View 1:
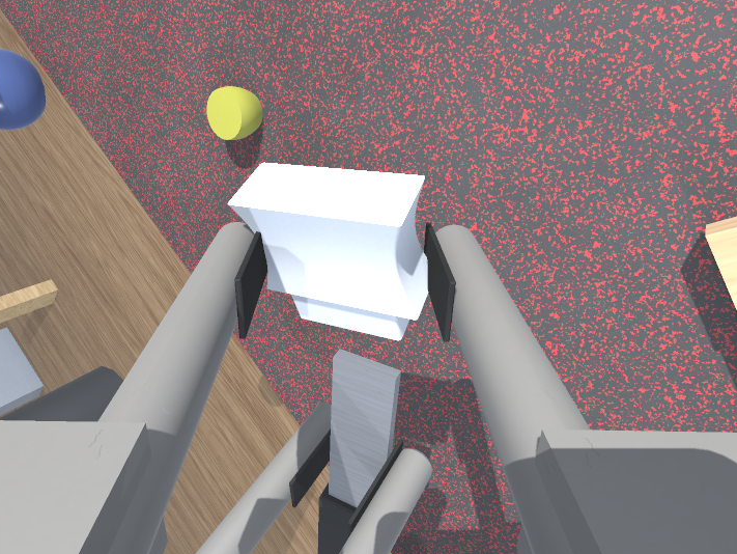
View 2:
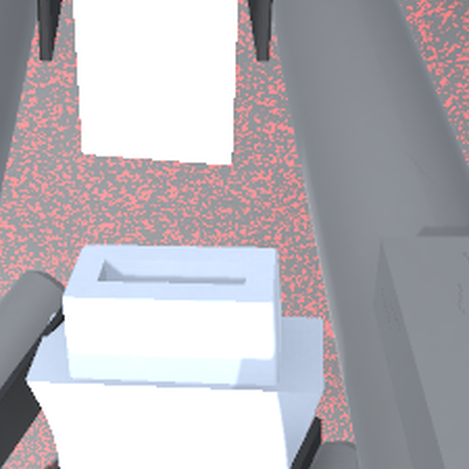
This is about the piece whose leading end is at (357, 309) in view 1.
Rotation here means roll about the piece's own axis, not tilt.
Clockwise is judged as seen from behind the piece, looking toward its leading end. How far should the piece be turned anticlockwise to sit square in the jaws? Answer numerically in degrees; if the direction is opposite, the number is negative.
23
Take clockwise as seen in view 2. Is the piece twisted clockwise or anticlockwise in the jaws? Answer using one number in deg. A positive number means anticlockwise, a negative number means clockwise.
23
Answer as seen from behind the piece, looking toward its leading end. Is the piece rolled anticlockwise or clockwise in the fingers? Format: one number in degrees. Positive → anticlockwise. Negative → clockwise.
-23
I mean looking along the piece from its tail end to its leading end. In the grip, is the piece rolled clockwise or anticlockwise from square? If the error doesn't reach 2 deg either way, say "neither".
clockwise
